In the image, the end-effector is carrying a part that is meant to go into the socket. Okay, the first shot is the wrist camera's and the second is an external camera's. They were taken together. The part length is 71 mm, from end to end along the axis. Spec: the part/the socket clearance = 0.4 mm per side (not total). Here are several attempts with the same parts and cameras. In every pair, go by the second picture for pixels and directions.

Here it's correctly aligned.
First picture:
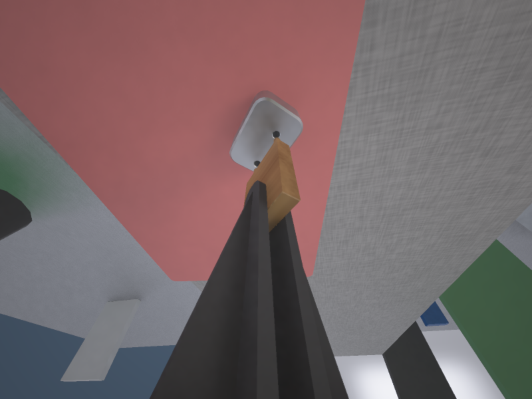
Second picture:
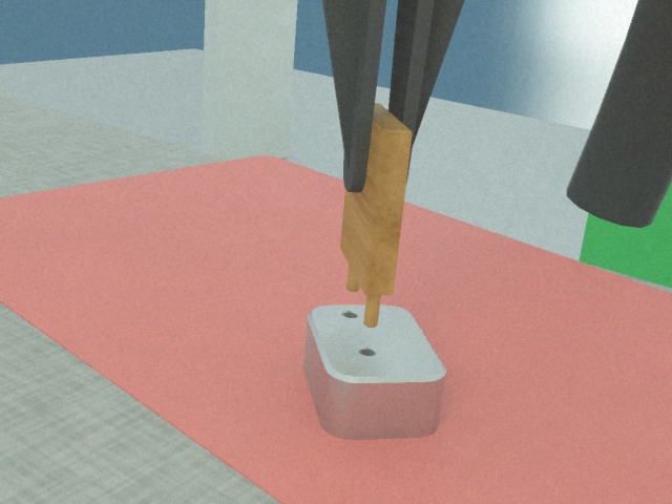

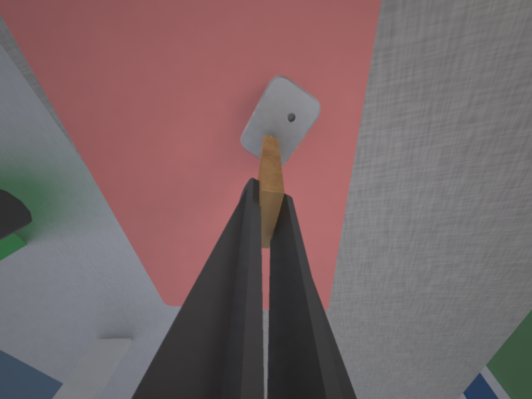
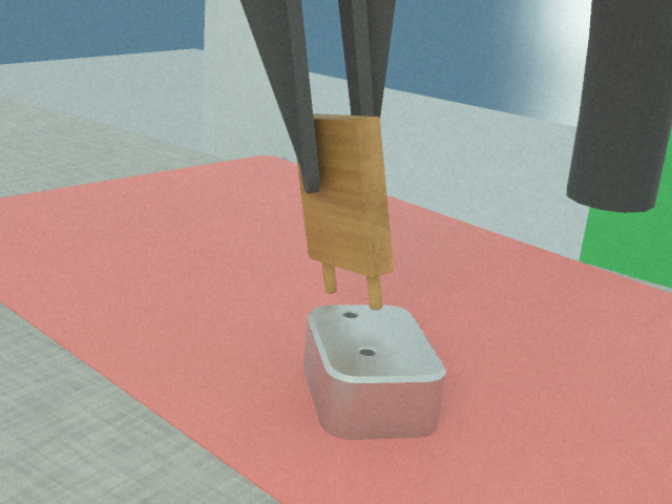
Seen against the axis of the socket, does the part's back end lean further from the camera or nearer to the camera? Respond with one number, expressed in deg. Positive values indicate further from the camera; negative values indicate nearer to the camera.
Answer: 5
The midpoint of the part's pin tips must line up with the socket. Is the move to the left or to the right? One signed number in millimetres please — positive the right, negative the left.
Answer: 3.3
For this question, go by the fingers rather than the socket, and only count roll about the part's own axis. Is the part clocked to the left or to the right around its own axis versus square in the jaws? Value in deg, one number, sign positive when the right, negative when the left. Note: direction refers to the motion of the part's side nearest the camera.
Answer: 23
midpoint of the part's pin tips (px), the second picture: [353, 300]
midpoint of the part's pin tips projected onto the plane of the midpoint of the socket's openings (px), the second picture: [351, 311]
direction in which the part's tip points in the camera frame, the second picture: [0.11, 0.96, 0.26]

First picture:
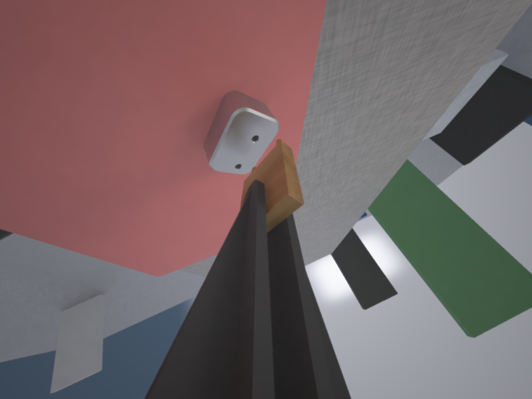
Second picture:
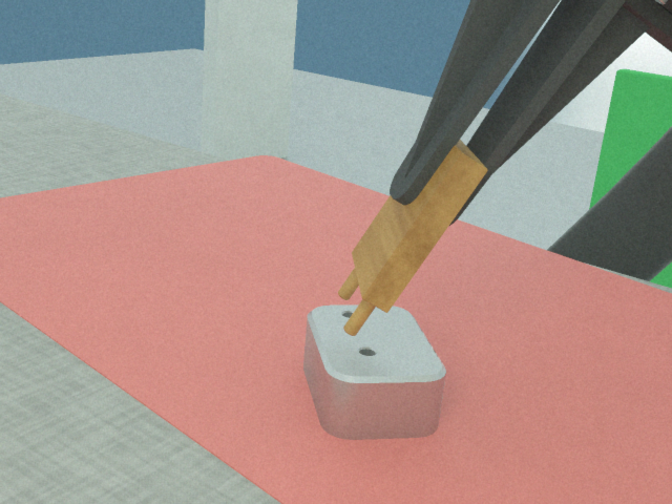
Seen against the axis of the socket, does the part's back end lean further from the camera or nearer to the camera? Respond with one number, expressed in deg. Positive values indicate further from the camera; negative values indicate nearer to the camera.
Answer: 5
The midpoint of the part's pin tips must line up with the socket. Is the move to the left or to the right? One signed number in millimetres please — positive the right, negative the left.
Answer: 5.3
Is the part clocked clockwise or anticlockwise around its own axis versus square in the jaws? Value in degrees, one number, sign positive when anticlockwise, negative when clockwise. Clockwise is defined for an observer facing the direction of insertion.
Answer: -8
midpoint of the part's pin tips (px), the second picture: [345, 313]
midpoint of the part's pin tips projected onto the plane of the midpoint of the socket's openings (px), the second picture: [342, 345]
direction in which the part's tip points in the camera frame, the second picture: [-0.54, 0.80, 0.26]

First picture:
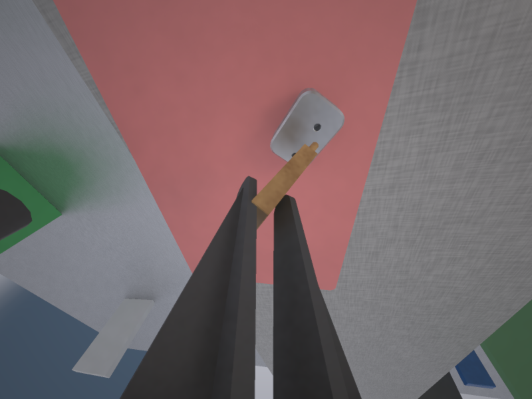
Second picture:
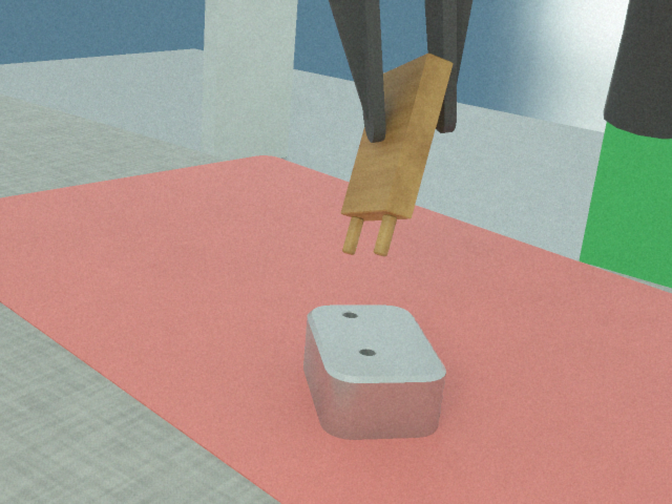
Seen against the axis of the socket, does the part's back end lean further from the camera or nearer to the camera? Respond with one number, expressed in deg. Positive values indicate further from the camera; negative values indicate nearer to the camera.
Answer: 26
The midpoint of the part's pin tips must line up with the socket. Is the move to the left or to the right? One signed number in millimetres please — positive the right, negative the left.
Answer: 1.2
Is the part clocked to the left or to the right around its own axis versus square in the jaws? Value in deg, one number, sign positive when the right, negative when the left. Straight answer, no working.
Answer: 13
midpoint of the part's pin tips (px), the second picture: [363, 254]
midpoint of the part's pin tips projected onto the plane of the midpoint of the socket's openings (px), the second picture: [355, 328]
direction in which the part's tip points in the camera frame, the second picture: [-0.26, 0.96, -0.08]

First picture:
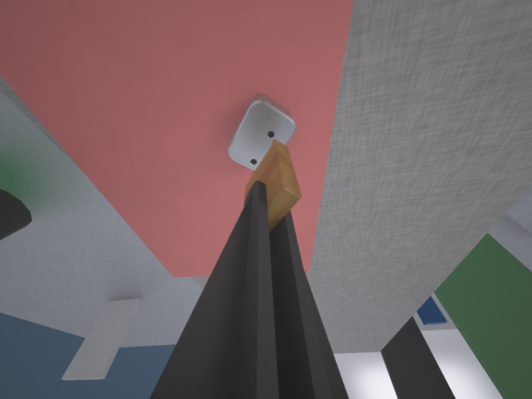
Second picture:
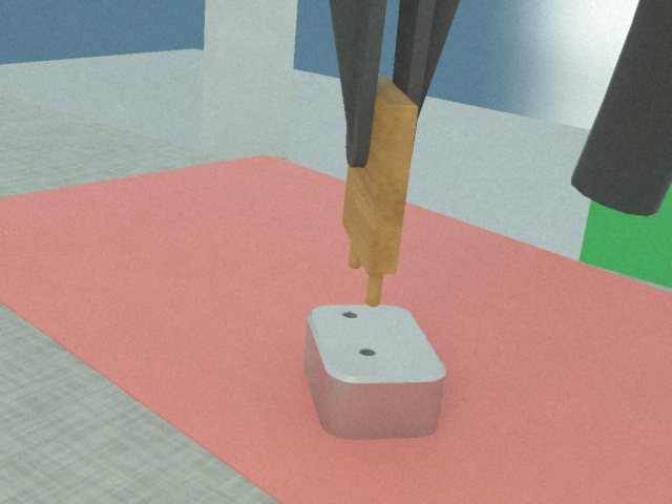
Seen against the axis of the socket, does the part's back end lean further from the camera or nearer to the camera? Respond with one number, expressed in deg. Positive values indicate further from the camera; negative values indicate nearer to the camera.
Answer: -3
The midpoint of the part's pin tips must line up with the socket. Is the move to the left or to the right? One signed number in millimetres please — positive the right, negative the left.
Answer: 0.1
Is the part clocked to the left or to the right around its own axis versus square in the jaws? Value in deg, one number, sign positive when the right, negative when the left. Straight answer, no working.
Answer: 0
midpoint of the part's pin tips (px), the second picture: [363, 284]
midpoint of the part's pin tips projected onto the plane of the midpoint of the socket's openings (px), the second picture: [357, 336]
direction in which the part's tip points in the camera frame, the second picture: [-0.09, 0.91, 0.40]
